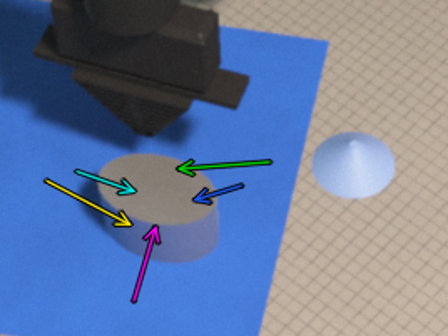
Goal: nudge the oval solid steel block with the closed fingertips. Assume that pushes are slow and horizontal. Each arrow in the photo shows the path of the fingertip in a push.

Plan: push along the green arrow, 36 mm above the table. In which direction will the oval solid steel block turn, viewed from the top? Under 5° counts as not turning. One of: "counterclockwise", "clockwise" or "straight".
counterclockwise
